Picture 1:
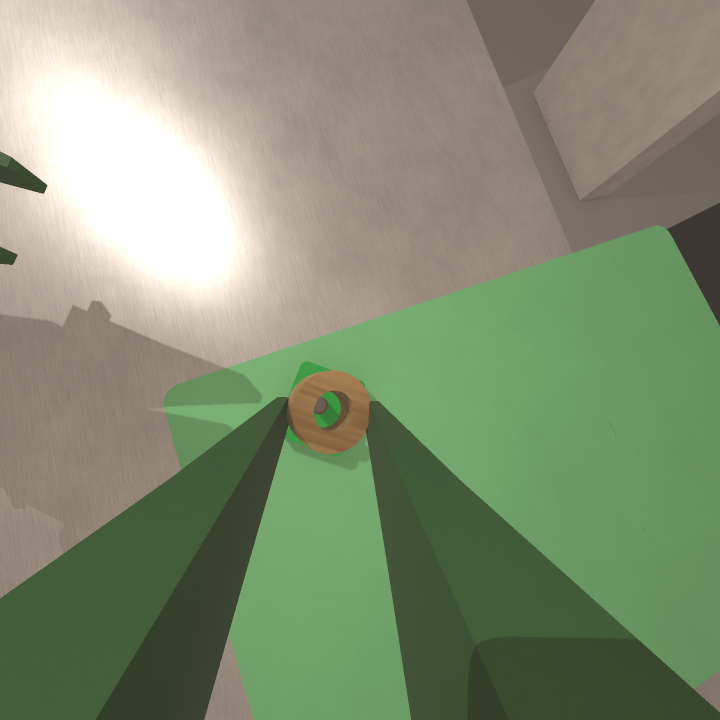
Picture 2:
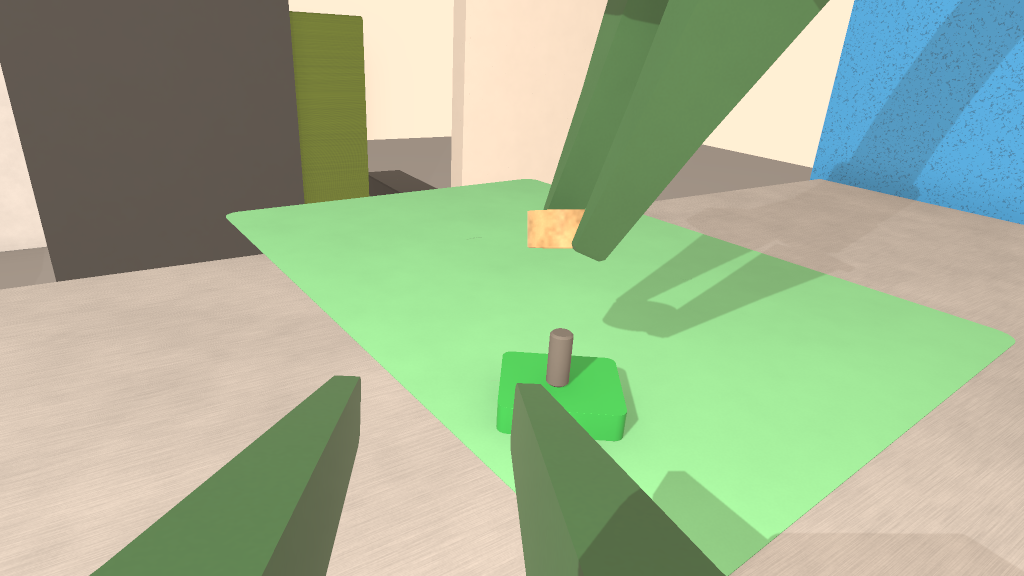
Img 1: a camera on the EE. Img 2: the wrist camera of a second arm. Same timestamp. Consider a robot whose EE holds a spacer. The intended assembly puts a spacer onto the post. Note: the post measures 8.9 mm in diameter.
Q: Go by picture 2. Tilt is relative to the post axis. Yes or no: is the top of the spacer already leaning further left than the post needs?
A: yes
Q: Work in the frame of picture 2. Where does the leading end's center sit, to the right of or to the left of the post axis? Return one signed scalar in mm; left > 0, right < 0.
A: 0.9
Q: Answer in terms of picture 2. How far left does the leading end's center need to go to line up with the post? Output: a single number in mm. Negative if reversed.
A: -0.9
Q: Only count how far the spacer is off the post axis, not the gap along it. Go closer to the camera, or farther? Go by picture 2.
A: Closer.
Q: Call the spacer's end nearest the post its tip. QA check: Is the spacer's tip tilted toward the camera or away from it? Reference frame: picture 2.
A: The tip is tilted 17° toward the camera.
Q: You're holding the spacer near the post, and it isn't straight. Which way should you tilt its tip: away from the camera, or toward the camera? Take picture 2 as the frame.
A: away
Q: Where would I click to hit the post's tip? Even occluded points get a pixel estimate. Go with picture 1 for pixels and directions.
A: (318, 405)
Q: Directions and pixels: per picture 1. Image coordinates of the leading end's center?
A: (323, 408)
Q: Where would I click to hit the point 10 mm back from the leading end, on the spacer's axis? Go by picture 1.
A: (331, 410)
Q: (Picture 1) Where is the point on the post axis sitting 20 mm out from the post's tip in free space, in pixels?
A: (317, 406)
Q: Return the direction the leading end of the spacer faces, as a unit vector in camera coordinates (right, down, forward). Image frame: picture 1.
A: [-0.42, 0.10, 0.90]
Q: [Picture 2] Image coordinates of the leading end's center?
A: (567, 247)
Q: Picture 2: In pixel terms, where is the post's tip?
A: (562, 332)
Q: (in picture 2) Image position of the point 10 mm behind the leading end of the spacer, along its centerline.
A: (568, 219)
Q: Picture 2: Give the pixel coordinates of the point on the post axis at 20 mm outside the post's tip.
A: (566, 283)
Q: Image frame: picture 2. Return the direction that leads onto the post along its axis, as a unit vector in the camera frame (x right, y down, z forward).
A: [-0.06, 0.92, 0.39]
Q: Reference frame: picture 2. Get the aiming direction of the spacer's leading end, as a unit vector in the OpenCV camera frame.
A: [0.00, 1.00, 0.09]
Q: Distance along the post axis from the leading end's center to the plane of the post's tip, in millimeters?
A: 32.6 mm
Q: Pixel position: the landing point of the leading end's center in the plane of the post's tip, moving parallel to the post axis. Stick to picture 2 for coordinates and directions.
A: (560, 328)
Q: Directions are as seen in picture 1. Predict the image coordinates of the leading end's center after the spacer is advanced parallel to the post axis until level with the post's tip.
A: (324, 406)
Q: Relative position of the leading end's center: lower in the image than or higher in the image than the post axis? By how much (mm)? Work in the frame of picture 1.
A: 0.4 mm lower
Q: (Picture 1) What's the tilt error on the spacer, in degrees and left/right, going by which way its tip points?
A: 18° left
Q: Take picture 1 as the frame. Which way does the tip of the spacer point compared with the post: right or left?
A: Left
